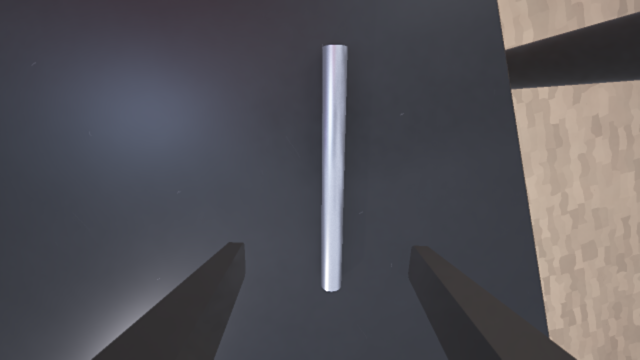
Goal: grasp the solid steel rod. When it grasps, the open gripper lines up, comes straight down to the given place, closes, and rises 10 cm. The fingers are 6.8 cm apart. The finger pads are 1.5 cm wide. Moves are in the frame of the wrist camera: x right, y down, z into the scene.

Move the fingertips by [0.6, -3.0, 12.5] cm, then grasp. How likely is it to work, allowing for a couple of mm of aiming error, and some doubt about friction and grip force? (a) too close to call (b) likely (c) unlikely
c
